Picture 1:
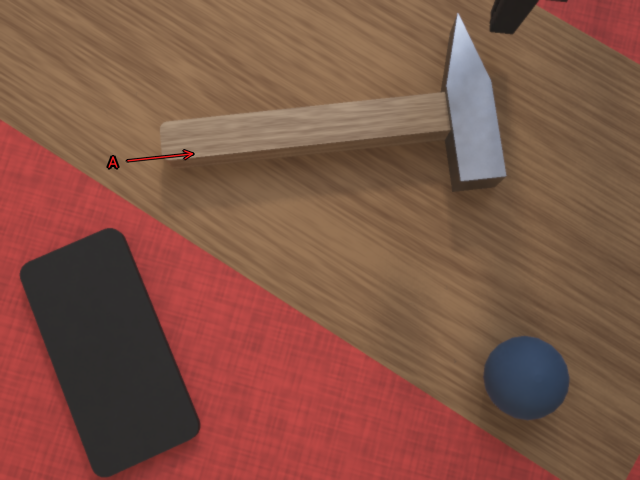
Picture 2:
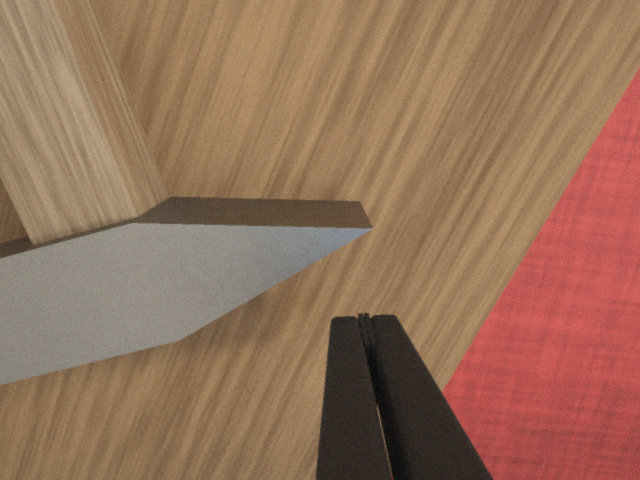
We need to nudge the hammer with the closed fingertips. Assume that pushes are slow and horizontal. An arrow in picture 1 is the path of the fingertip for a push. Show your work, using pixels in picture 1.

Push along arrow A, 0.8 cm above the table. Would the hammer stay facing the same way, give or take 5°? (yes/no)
Center of mass: [452, 119]
Path: [127, 160] to [192, 153]
Looking along the push, its line passes 0.3 cm right of the center of mass.
That leaves almost no lever to turn it.
Answer: yes
